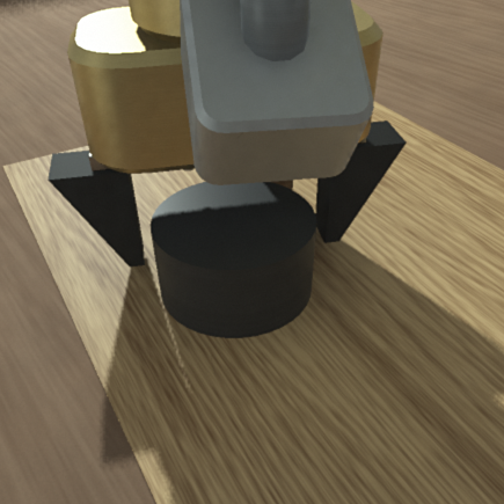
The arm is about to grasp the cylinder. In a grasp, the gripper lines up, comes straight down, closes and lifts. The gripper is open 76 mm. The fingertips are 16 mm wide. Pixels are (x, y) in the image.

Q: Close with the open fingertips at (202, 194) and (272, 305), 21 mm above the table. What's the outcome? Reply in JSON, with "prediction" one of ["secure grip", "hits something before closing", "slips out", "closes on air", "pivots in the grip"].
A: {"prediction": "secure grip"}
